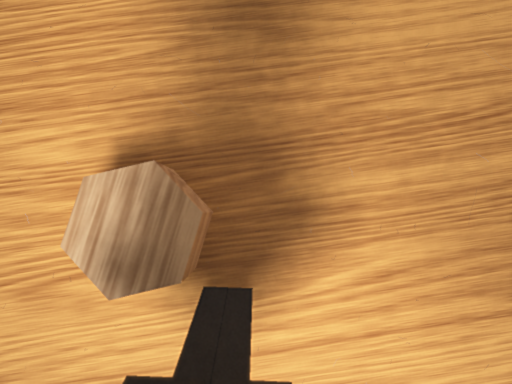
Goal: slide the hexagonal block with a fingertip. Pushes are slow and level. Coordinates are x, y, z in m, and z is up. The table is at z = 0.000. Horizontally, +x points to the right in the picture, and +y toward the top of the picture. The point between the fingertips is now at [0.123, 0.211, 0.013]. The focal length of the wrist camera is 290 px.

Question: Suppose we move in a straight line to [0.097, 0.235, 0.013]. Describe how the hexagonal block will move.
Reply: It slides along with almost no turn.

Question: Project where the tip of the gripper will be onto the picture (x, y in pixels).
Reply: [171, 249]
